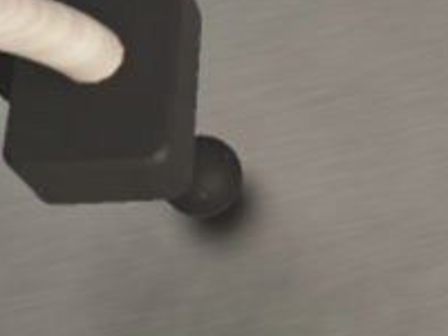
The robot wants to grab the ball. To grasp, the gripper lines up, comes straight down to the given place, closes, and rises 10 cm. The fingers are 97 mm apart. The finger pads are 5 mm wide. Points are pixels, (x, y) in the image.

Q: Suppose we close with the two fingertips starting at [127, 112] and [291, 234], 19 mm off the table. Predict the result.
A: It's held firmly, and lifts cleanly.
